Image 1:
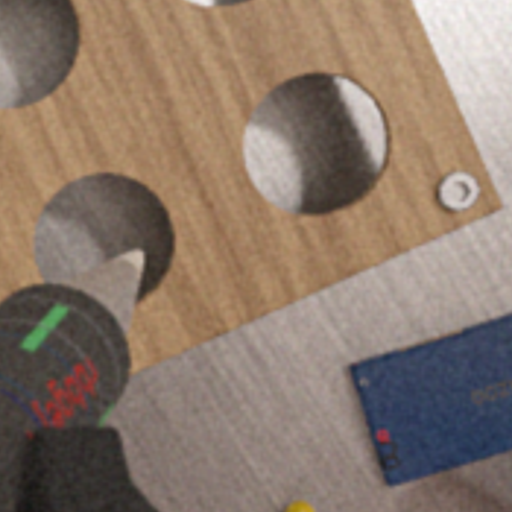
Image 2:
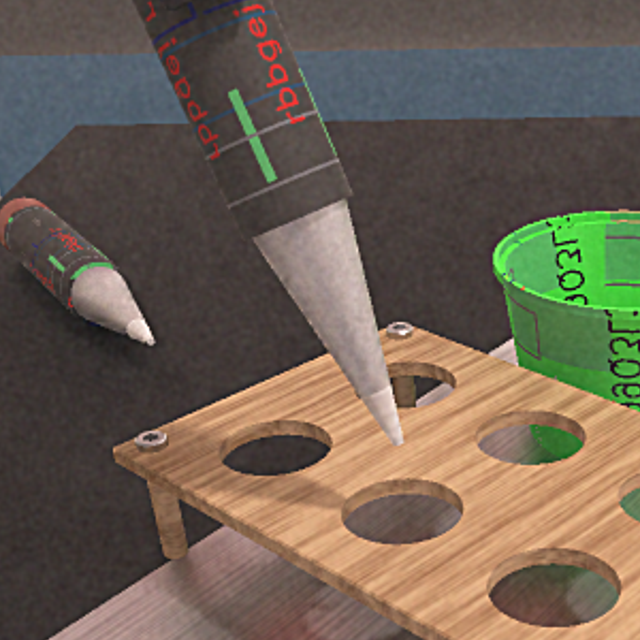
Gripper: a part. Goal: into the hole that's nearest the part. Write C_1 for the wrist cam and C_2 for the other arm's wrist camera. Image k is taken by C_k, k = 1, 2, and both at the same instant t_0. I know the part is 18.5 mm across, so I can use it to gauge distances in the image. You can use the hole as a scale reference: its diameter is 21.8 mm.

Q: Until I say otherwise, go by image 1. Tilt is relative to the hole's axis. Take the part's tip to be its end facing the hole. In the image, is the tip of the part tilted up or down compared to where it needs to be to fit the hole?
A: up
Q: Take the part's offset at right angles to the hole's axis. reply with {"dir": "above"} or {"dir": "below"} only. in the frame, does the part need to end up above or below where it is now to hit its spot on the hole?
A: {"dir": "above"}
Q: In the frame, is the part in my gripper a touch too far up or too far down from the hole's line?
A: down
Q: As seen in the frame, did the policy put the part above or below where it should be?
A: Below
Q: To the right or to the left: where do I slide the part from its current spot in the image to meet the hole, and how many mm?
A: To the left, 3 mm
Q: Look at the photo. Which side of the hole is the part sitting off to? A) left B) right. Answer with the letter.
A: B
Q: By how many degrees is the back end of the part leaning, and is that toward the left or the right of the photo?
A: 20°, toward the left.
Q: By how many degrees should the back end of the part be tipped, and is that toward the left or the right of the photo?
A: 20°, toward the right.
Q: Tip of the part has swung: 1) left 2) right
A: 2
